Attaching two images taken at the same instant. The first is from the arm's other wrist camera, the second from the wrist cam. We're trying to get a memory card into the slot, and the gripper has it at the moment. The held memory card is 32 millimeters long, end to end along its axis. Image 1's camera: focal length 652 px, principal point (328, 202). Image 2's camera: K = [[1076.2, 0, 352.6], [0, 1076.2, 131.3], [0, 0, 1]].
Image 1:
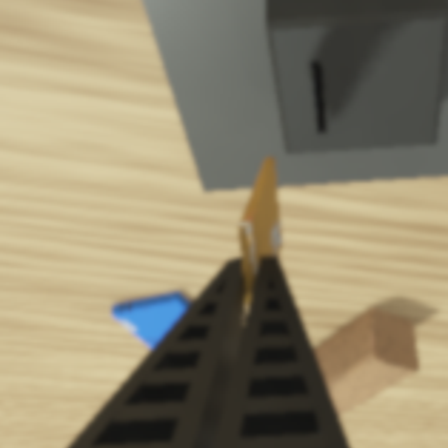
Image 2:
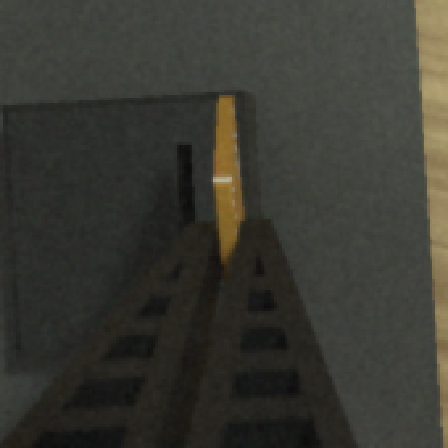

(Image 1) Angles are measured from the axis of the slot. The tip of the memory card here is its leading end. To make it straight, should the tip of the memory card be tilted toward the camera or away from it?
The tip should be tilted 21° toward the camera.
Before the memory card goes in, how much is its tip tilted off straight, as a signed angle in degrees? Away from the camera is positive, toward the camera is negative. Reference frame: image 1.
+21°
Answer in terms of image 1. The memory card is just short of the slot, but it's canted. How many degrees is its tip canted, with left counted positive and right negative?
-7°
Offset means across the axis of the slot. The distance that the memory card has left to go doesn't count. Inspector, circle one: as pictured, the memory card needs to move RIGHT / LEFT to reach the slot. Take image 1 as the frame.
Right
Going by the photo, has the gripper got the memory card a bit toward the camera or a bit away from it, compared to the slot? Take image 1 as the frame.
A bit away from the camera, 8.6 mm.
